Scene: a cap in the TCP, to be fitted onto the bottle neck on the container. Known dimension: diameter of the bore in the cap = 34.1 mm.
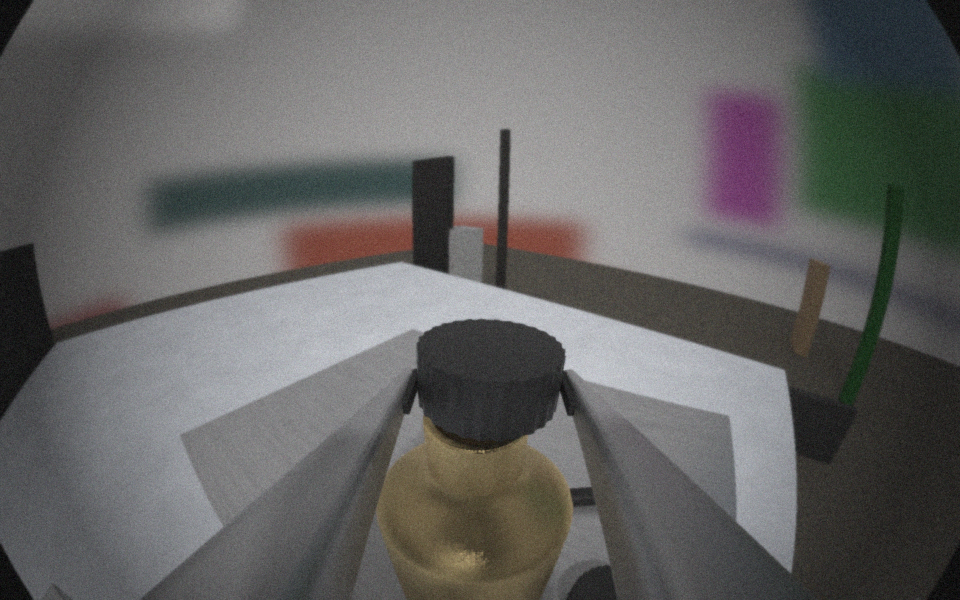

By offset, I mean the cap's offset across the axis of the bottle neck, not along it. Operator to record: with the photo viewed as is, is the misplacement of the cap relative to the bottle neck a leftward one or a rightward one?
Rightward

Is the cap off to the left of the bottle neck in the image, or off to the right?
It's off to the right.

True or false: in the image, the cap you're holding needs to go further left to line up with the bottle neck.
True

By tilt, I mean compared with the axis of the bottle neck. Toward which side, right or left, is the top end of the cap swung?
right

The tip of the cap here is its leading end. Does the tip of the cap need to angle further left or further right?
Further right

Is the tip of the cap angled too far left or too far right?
Too far left

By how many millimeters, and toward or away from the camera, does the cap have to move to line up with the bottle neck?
5 mm away from the camera.

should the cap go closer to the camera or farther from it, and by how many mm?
farther from the camera, 5 mm
